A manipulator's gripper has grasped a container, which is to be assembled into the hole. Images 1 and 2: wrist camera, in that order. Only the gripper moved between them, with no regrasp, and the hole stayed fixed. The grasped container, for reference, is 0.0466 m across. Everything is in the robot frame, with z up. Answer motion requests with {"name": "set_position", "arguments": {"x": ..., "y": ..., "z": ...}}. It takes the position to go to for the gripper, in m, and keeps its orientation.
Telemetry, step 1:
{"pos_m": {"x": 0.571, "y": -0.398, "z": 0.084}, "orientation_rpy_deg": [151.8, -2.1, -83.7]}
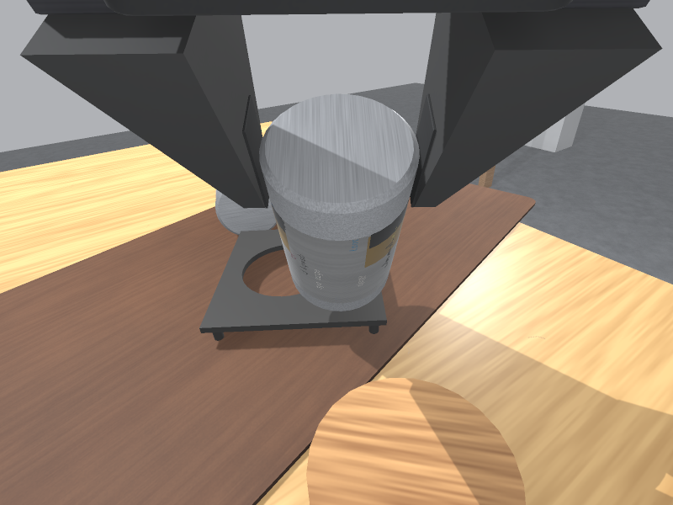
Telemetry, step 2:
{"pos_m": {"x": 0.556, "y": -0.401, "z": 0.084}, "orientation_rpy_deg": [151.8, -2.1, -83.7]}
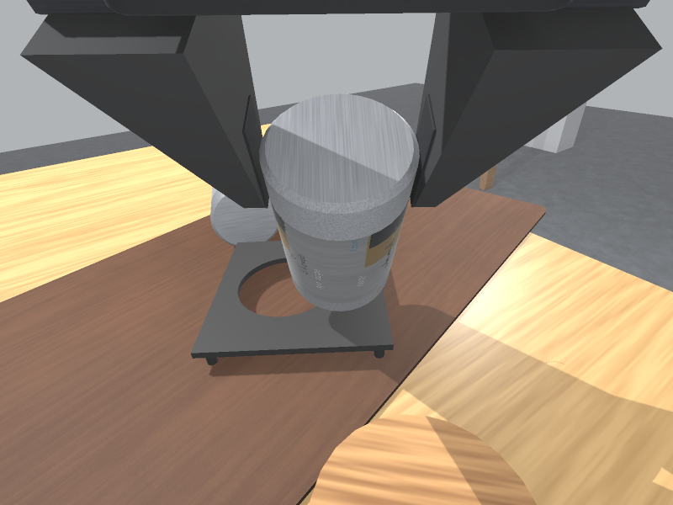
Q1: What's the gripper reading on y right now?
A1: -0.401 m
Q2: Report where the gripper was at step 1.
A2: {"x": 0.571, "y": -0.398, "z": 0.084}
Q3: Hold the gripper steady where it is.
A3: {"name": "set_position", "arguments": {"x": 0.556, "y": -0.401, "z": 0.084}}
